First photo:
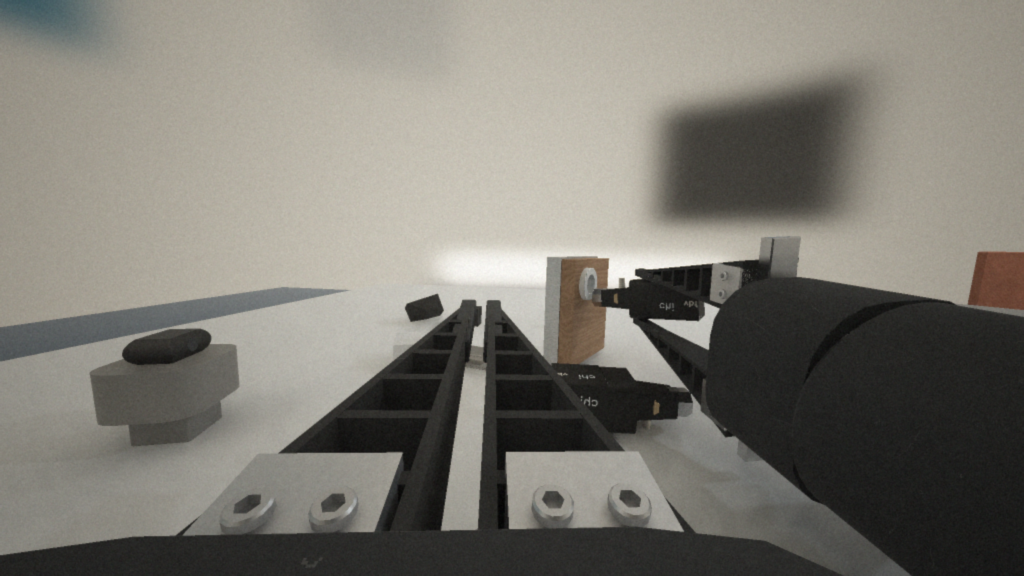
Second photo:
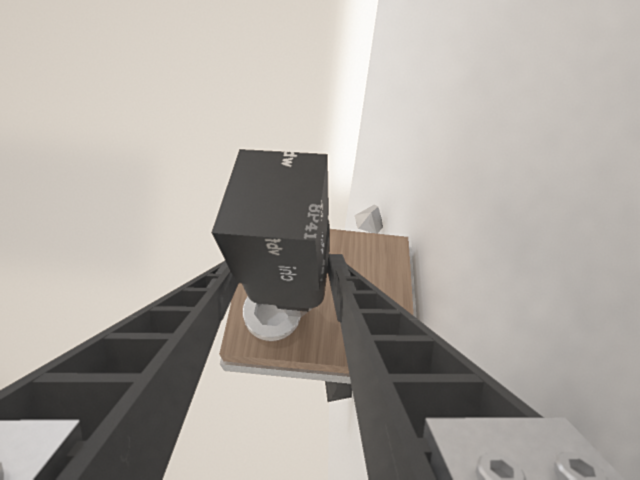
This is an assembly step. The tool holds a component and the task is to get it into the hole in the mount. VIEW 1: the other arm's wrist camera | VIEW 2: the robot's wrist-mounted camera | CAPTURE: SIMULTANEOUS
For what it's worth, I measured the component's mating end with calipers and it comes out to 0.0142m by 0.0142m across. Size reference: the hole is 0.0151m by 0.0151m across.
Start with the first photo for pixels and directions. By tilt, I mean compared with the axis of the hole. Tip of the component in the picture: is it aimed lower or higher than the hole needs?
lower
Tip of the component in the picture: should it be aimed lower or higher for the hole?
higher
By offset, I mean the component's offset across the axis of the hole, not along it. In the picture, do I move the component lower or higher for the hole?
Move it higher in the picture.
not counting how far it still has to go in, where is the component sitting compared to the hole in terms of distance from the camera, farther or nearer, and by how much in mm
farther, 4.8 mm
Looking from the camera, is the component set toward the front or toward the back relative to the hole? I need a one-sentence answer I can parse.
It is set toward the back.
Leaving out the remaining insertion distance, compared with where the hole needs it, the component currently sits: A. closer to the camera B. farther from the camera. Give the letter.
B
